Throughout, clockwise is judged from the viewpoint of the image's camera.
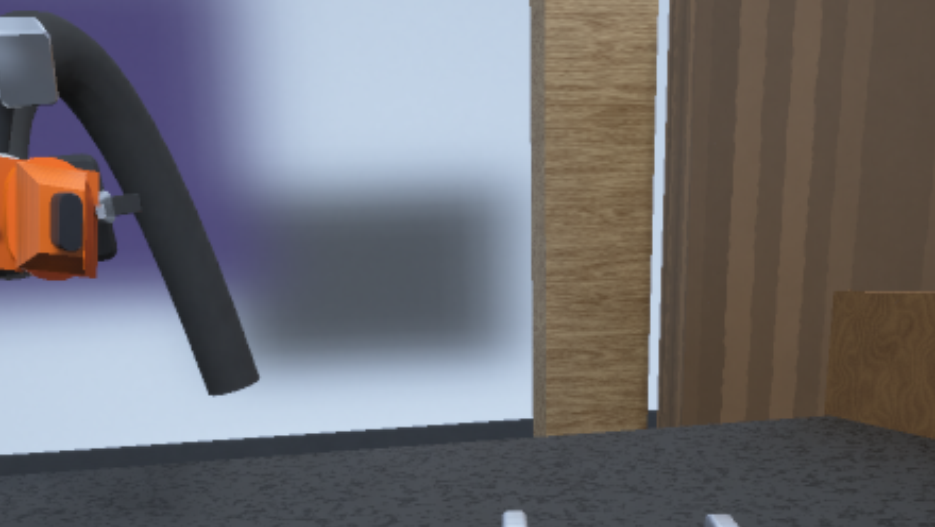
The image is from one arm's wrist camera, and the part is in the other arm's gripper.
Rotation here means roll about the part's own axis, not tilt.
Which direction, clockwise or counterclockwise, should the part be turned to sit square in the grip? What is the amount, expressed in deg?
15° counterclockwise
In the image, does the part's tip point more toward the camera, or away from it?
toward
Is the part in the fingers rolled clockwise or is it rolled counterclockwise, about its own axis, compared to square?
clockwise
